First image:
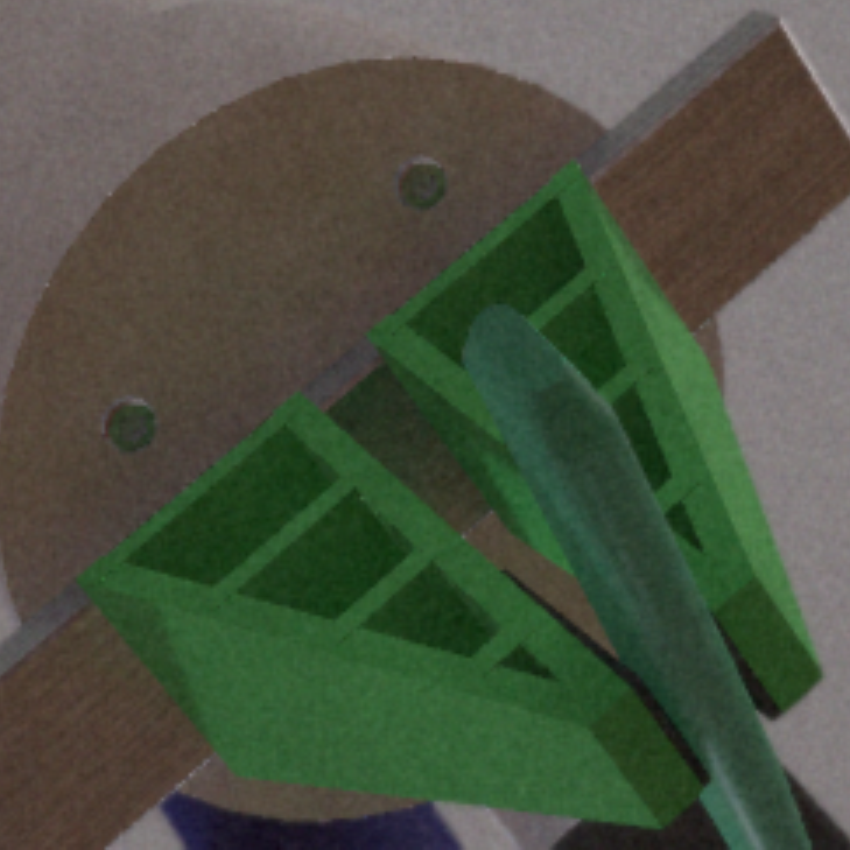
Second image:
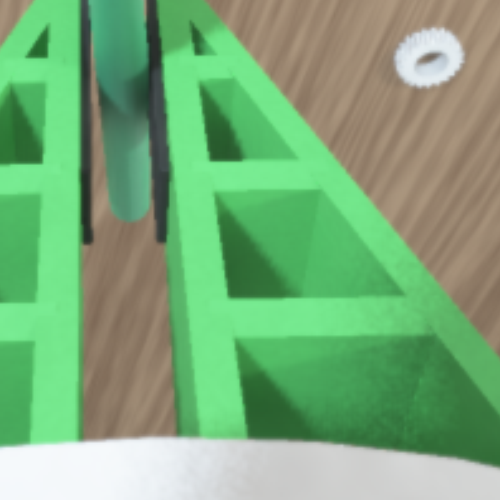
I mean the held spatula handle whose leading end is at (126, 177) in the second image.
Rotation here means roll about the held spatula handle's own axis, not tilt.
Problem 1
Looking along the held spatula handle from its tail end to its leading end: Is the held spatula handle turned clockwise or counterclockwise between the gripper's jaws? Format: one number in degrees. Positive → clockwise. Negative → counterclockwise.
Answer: -4
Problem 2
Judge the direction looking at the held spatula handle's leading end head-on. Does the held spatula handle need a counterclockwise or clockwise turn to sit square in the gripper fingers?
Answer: counterclockwise
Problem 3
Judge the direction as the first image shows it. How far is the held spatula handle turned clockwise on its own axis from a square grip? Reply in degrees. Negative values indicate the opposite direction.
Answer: +4
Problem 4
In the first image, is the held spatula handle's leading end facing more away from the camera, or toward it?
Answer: toward
